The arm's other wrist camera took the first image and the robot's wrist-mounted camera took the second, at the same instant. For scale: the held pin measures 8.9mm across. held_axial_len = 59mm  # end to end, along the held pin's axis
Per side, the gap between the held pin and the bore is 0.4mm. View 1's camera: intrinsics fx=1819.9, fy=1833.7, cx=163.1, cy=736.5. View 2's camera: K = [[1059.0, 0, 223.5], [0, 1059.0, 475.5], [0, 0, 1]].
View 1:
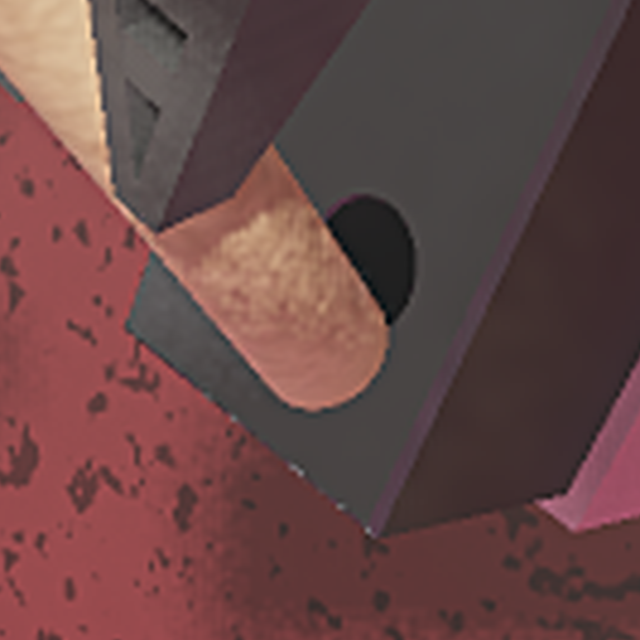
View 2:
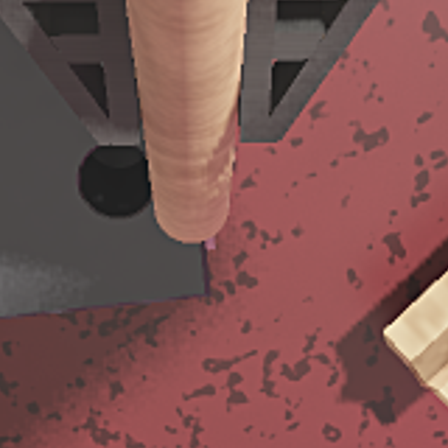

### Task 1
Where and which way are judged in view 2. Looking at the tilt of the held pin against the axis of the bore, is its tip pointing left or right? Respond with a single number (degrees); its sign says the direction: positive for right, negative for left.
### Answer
2

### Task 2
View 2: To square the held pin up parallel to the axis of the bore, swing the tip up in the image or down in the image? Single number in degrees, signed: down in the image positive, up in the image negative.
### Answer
-34

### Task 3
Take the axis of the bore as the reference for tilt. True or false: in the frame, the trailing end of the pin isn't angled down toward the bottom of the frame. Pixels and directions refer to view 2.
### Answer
True

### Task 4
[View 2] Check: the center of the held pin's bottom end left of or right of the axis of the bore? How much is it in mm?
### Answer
9.0 mm right
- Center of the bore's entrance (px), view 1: (360, 265)
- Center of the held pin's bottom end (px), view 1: (323, 346)
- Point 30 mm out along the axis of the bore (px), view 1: (64, 286)
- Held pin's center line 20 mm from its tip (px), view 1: (212, 197)
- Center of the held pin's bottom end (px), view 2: (191, 206)
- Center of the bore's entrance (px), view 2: (117, 181)
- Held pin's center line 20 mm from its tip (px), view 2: (190, 143)
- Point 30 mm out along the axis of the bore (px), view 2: (115, 256)
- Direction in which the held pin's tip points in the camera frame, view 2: [-0.02, 0.06, 1.00]
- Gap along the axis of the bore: 13.7 mm
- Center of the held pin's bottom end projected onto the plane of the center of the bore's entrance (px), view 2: (186, 176)
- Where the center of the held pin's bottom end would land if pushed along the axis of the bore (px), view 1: (444, 332)

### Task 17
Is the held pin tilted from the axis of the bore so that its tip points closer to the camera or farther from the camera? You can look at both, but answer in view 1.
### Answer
Farther

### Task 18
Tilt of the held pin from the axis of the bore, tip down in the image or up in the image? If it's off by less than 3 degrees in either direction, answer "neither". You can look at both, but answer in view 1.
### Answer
Down

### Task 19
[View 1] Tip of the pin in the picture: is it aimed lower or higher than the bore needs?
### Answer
lower
